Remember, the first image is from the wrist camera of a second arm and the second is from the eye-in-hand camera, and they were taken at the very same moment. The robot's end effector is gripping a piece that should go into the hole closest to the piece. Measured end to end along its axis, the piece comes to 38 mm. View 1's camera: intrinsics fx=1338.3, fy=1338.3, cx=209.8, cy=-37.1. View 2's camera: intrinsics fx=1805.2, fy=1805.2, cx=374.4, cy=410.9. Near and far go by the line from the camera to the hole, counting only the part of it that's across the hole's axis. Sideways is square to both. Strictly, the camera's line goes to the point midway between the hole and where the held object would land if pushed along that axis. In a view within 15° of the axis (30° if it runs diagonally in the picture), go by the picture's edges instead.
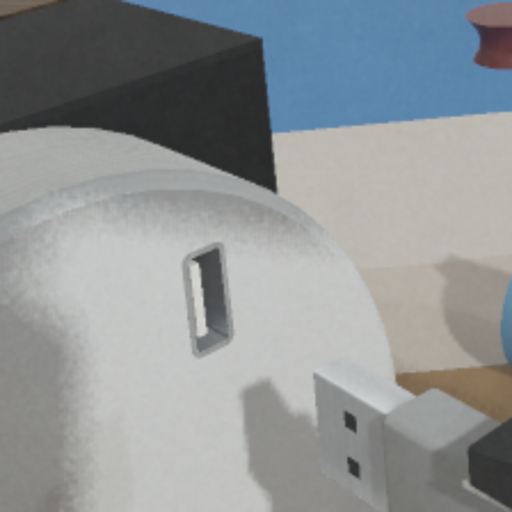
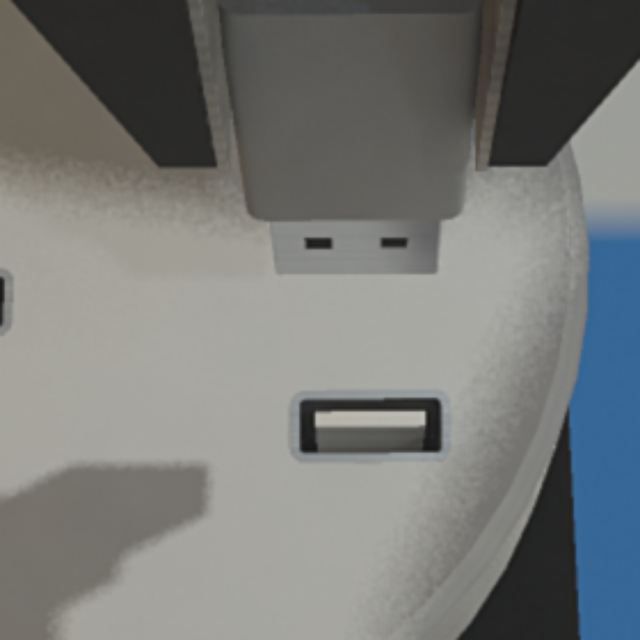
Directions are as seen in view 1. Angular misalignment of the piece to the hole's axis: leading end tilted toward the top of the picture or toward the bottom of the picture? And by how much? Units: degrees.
up, 1.4°
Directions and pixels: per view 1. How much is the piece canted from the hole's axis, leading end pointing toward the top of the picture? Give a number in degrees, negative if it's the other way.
1.4
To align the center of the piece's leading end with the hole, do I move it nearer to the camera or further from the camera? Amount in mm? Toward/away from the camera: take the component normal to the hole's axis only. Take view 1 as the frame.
further, 3 mm
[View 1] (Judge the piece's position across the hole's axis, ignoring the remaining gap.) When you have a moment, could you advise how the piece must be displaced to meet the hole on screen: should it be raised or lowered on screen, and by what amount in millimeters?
Raised, 4 mm
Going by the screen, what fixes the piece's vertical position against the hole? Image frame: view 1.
Bring it higher
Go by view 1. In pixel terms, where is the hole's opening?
[208, 300]
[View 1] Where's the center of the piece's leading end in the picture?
[332, 412]
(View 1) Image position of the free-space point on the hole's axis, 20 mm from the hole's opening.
[315, 357]
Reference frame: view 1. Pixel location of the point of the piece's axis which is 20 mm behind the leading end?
[472, 500]
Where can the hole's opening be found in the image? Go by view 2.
[370, 425]
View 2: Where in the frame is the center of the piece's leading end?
[356, 247]
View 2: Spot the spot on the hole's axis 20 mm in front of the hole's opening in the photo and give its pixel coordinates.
[372, 347]
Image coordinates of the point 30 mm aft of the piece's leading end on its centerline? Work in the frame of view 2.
[352, 30]
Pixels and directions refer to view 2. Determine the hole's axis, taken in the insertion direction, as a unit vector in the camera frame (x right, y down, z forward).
[-0.01, 0.31, 0.95]
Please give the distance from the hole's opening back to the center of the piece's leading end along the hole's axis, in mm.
28 mm
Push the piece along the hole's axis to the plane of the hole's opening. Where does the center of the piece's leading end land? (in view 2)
[356, 372]
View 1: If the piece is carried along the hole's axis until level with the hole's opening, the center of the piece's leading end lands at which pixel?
[177, 323]
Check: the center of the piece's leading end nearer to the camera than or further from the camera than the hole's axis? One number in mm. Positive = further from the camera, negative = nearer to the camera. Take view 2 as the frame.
5
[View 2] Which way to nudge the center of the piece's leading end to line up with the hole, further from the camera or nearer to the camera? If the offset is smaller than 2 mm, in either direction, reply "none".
nearer
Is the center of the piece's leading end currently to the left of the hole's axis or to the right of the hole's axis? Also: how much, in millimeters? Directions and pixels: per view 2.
left, 1 mm
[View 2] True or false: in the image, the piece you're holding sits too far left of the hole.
True
